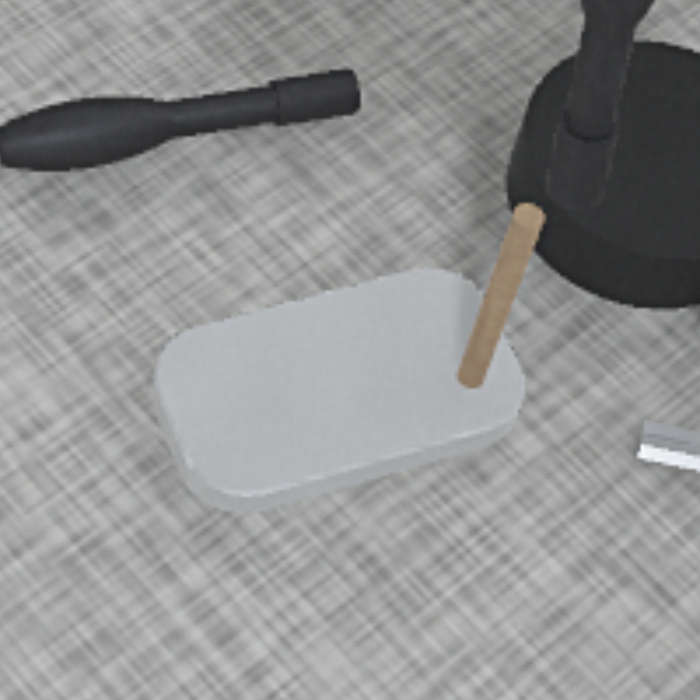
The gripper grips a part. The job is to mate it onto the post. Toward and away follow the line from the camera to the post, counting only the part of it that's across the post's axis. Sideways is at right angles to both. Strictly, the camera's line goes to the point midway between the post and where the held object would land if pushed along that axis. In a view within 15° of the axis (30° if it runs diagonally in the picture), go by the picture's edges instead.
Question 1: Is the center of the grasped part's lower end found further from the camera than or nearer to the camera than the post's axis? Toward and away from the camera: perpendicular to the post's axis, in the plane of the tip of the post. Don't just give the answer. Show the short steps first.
Lower end at [574, 189], post at [528, 216]
Gap along the axis ≈ 12.5 mm
Pushed straight on, it lands at [557, 234]
Its miss has a component of 7.6 px nearer to the camera
Scale that way ≈ 4.68 px/mm
Offset = 7.6 / 4.68 = 1.6 mm
Final answer: nearer

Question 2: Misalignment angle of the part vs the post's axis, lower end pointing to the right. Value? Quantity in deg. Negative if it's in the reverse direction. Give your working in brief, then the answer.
Lower end at [574, 189]
30 mm back along its center line: [602, 61]
If it were straight, that would be at [620, 70]
The difference has a component of 20.4 px to the left
At about 6.66 px/mm, that's 20.4 / 6.66 = 3.1 mm
Its back end leans asin(3.1 / 30) = 6° that way, so its lower end points to the right
Final answer: 6

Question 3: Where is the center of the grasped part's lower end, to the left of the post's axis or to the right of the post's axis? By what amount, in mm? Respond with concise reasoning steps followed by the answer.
Lower end at [574, 189], post at [528, 216]
Gap along the axis ≈ 12.5 mm
Pushed straight on, it lands at [557, 234]
Its miss has a component of 33.1 px to the right
Scale that way ≈ 6.01 px/mm
Offset = 33.1 / 6.01 = 5.5 mm
Final answer: 5.5 mm right

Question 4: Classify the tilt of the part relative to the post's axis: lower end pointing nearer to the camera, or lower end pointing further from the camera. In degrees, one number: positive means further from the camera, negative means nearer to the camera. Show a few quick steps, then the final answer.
Lower end at [574, 189]
30 mm back along its center line: [602, 61]
If it were straight, that would be at [620, 70]
The difference has a component of 3.4 px further from the camera
At about 4.9 px/mm, that's 3.4 / 4.9 = 0.7 mm
Its back end leans asin(0.7 / 30) = 1° that way, so its lower end points nearer to the camera
Final answer: -1

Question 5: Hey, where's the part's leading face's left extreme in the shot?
[546, 181]

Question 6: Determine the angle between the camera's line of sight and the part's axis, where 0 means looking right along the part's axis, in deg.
41

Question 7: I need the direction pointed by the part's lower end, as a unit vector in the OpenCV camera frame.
[0.00, 0.60, 0.80]
